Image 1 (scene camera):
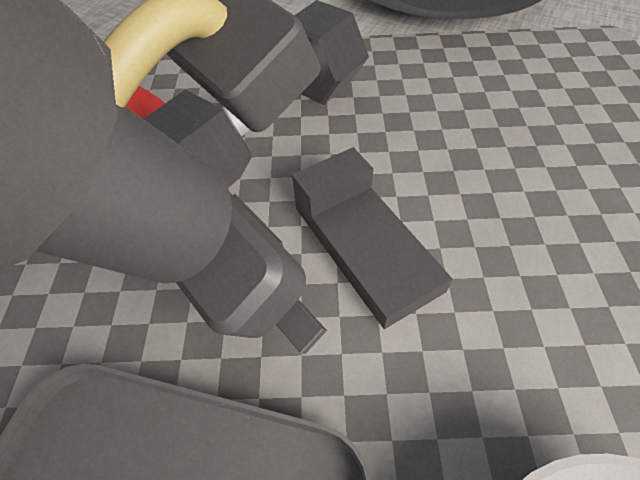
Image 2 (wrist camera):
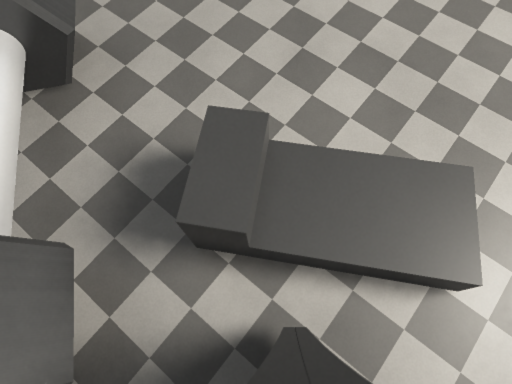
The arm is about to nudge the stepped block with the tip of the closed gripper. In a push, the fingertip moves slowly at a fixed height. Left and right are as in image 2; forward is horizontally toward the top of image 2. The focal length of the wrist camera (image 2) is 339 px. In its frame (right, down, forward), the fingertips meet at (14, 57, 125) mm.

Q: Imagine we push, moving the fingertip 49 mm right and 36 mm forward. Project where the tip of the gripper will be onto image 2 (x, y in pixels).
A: (411, 249)

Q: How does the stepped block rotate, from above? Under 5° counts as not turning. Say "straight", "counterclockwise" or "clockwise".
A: counterclockwise
